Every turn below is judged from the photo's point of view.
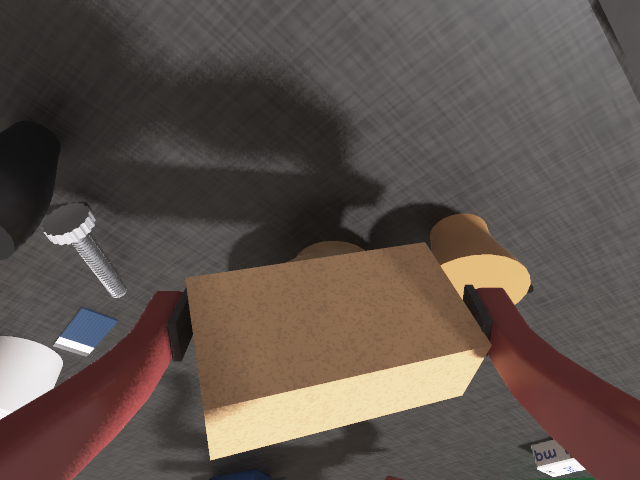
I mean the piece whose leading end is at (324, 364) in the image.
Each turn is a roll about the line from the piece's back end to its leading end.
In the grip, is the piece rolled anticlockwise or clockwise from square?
anticlockwise
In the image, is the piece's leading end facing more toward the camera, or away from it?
away
